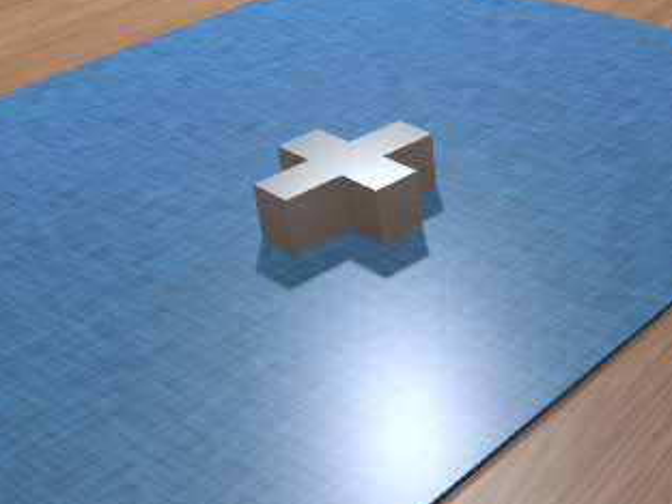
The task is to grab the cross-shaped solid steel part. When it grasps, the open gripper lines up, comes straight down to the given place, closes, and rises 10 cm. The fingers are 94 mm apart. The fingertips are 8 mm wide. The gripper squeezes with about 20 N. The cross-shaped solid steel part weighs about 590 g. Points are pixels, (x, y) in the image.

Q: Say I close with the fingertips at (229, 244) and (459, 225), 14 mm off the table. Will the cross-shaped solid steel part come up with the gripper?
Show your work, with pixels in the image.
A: Way in: clear.
Between the pads: nothing. They close 7 mm to the side of it.
Answer: No
